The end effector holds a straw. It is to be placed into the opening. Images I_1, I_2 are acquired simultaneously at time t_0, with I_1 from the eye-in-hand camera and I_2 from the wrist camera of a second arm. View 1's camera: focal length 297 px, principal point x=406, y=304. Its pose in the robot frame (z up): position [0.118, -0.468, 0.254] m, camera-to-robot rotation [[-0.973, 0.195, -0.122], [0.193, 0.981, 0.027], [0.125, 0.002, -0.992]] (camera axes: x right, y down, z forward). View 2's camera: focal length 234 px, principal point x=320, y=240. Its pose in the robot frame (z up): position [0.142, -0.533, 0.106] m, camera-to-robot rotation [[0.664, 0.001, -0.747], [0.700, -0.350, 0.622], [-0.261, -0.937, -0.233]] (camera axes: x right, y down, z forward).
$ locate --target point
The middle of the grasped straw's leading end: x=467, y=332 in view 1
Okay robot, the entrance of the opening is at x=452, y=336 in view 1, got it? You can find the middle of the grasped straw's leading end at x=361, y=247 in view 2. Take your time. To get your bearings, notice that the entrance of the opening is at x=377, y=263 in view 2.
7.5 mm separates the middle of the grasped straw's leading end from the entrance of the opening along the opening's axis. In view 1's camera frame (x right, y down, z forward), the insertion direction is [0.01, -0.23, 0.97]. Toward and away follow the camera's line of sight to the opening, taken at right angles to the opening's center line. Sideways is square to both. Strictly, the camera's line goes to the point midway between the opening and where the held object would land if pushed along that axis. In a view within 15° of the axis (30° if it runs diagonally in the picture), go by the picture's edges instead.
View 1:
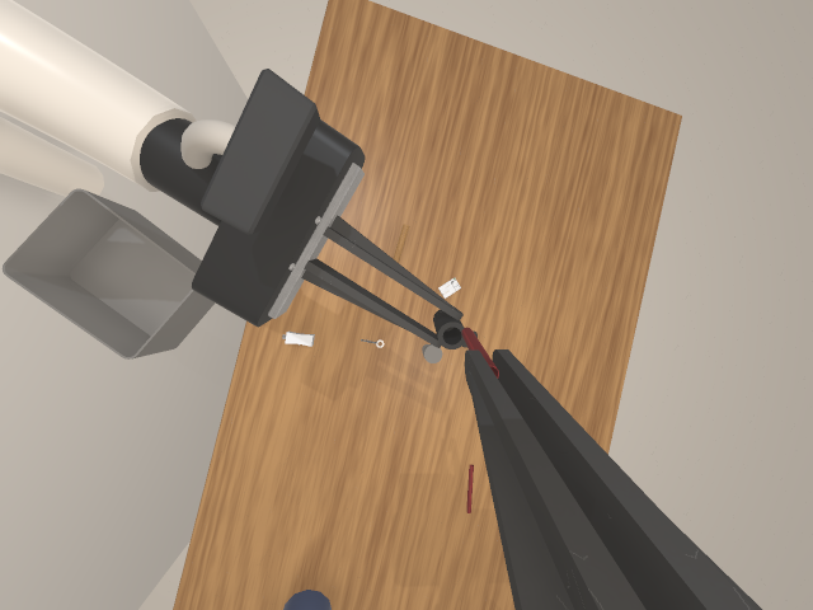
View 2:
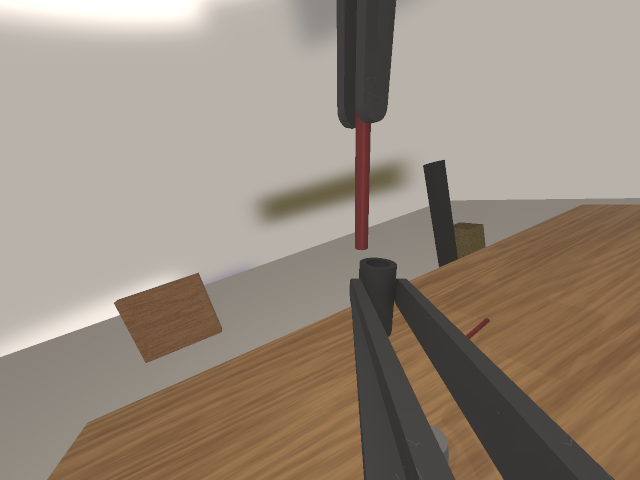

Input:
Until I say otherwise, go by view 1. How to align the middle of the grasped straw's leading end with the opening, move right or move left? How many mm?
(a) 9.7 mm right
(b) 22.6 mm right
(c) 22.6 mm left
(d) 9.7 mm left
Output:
d
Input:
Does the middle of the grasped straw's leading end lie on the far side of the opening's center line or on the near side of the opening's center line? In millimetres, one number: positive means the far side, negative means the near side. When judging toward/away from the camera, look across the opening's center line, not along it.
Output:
-0.4
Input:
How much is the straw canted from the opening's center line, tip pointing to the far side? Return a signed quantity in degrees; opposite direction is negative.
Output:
7
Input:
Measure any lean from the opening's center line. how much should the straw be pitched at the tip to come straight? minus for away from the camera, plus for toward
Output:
+7°
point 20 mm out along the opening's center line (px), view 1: x=456, y=346
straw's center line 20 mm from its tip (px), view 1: x=471, y=340
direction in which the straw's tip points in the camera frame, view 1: [0.08, -0.13, 0.99]
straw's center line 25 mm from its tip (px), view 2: x=362, y=203
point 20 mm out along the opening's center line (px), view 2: x=380, y=227
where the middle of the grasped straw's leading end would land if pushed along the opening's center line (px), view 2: x=360, y=260
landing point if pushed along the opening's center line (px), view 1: x=465, y=329
